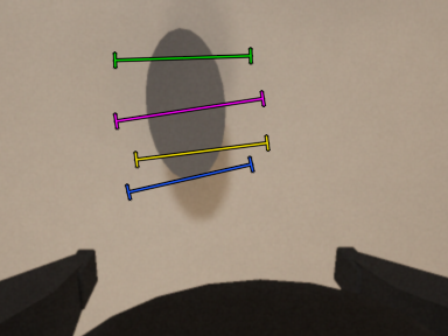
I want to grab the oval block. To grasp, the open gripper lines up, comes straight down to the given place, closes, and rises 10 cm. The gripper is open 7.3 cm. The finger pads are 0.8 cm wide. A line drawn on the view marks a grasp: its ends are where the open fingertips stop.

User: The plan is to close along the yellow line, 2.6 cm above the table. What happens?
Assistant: It's held firmly, and lifts cleanly.
